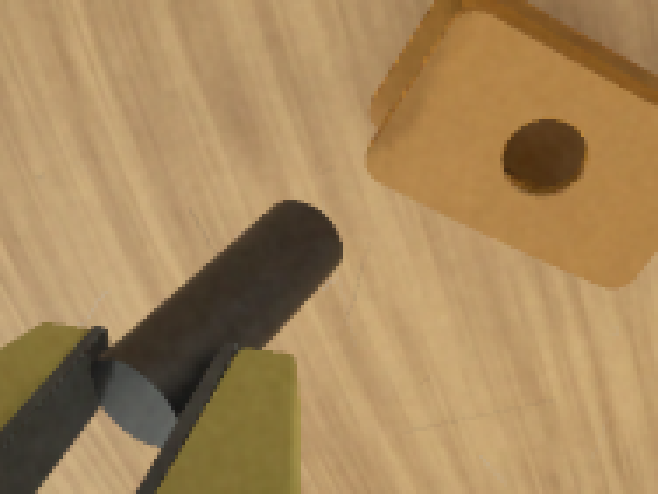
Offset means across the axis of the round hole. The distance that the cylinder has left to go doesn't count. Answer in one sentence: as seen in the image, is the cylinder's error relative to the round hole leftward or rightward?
Its error is leftward.
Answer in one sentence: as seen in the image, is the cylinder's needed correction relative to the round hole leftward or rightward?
Its needed correction is rightward.
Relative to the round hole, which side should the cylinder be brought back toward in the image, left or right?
Right
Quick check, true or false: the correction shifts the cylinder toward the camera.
True
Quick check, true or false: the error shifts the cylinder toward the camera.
False
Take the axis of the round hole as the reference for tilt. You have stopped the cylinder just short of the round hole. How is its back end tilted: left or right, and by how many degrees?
Left, 24°
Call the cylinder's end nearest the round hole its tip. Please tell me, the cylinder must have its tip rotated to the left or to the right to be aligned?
To the left.
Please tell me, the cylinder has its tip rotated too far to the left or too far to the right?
Too far to the right.
